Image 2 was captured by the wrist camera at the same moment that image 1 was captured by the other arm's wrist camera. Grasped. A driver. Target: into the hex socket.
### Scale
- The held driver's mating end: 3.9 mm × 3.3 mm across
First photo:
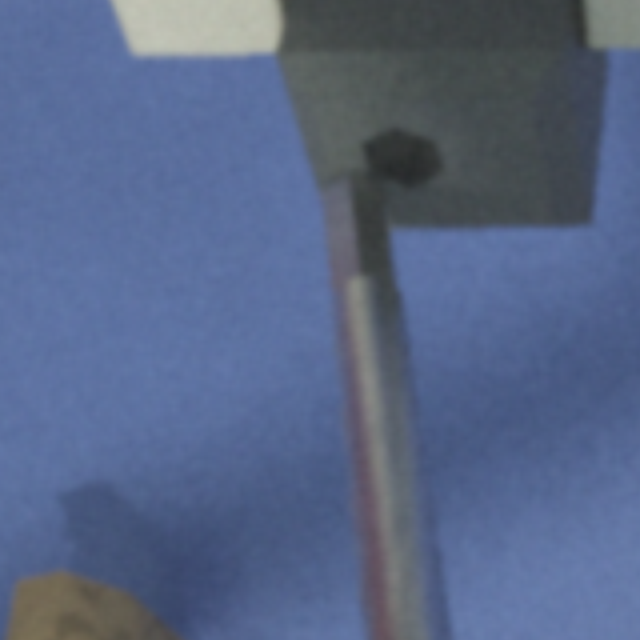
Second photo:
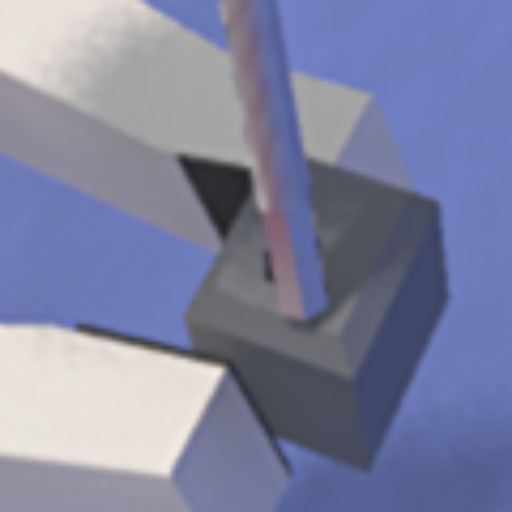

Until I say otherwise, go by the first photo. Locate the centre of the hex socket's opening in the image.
[402, 159]
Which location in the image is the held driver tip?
[354, 199]
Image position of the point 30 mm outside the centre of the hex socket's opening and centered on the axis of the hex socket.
[318, 611]
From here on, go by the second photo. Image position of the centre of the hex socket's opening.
[293, 262]
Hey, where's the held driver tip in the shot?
[304, 304]
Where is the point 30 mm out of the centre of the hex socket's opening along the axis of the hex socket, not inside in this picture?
[247, 12]
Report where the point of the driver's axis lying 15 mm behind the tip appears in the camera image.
[273, 138]
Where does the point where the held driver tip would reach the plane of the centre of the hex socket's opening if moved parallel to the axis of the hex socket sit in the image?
[305, 308]
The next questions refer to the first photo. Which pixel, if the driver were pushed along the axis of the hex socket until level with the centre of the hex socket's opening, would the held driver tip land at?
[356, 191]
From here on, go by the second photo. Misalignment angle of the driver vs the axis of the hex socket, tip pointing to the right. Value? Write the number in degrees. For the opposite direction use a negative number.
0
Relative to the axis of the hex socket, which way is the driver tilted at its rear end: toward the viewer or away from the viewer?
away
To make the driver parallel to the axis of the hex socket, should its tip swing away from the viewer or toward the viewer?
away
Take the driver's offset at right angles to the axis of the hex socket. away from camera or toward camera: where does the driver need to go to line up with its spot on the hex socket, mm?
away from camera, 4 mm
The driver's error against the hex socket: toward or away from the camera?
Toward
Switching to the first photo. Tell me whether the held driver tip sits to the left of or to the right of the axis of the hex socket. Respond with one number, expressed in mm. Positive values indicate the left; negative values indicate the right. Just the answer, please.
2
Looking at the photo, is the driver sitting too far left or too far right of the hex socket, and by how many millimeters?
Too far left, 2 mm
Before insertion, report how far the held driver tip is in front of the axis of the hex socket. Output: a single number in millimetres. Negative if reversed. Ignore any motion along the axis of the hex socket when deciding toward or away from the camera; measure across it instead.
-3
